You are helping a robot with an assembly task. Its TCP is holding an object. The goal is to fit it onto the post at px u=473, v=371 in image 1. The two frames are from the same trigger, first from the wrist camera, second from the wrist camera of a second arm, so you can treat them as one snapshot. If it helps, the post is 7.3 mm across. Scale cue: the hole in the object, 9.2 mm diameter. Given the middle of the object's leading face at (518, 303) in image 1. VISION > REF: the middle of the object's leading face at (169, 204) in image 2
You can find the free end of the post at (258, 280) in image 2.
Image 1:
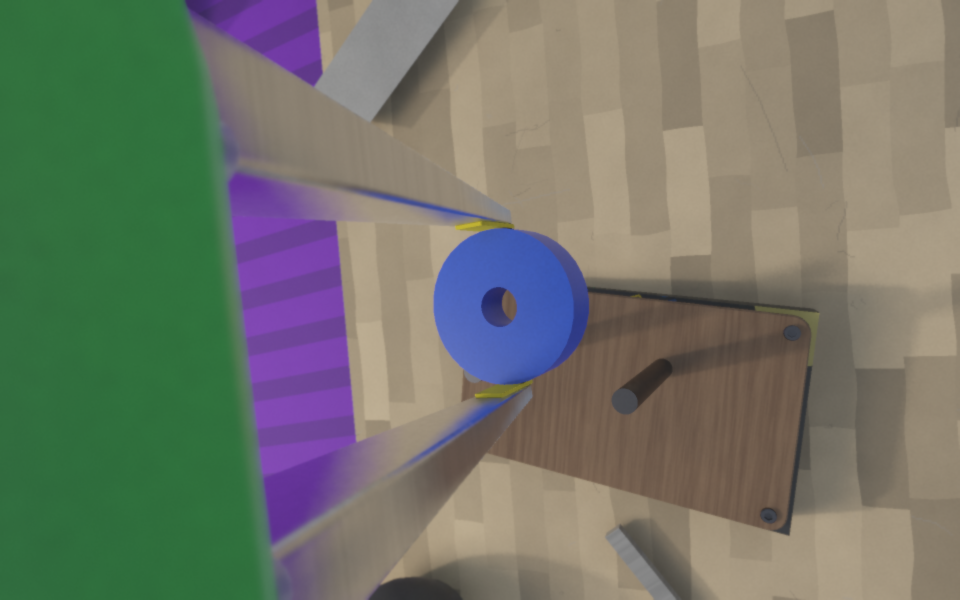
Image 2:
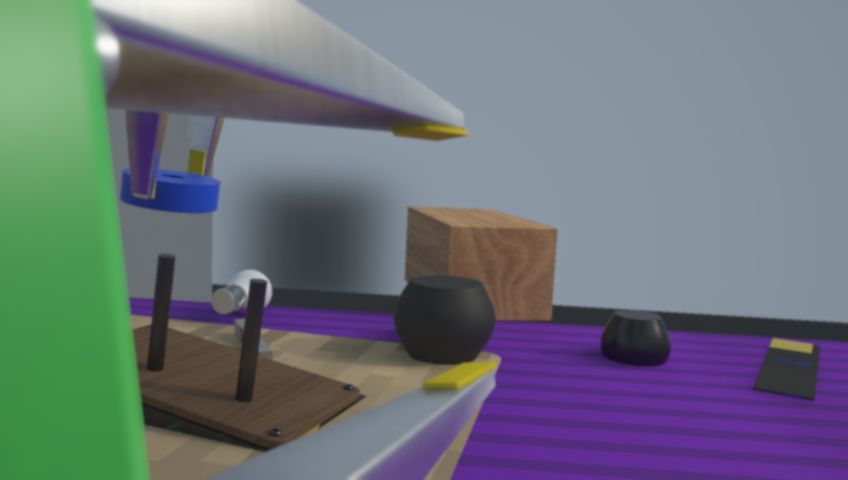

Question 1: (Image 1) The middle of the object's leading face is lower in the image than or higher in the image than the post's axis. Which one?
Higher
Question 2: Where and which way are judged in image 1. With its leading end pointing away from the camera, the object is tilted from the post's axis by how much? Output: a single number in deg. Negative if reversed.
0
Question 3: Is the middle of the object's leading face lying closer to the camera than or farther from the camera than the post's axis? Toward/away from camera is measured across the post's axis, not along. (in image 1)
Closer
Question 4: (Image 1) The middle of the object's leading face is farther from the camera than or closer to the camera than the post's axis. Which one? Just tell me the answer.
Closer
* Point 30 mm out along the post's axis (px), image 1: (419, 391)
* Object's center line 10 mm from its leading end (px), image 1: (500, 306)
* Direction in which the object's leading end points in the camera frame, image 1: [0.48, -0.06, 0.88]
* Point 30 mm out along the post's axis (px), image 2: (267, 209)
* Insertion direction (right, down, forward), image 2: [-0.16, 0.97, 0.16]
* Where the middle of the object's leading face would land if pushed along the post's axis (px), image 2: (162, 275)
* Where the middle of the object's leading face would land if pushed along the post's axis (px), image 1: (560, 296)
